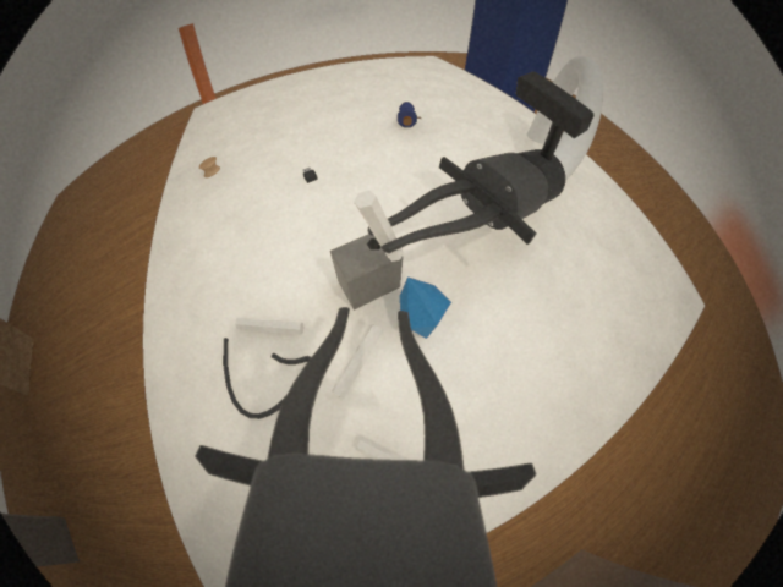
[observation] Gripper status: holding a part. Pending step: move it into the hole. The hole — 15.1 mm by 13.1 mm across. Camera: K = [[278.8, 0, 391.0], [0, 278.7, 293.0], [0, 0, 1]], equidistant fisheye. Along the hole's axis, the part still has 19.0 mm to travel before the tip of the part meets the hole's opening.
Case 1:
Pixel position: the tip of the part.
(395, 254)
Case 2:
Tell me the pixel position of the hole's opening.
(374, 244)
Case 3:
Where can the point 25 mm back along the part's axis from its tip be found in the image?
(386, 238)
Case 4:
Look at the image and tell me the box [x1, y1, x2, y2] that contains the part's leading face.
[387, 247, 403, 261]
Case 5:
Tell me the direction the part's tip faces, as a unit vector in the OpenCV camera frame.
[0.25, 0.31, 0.92]
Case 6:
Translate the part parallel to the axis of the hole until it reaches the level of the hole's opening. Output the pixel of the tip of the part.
(394, 267)
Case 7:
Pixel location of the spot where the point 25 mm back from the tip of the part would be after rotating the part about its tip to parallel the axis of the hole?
(396, 232)
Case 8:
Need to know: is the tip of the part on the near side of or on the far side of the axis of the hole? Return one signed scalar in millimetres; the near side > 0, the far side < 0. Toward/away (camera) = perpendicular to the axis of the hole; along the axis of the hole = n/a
24.9
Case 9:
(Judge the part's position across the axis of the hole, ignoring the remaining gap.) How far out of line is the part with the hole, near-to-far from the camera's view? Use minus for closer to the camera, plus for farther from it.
-24.9 mm
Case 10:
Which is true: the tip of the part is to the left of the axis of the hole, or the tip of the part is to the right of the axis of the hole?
Right
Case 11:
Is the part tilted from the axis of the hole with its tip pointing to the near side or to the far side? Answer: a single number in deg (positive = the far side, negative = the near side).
10
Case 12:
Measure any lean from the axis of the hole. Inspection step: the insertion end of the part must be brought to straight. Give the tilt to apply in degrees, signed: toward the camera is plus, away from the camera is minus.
10°
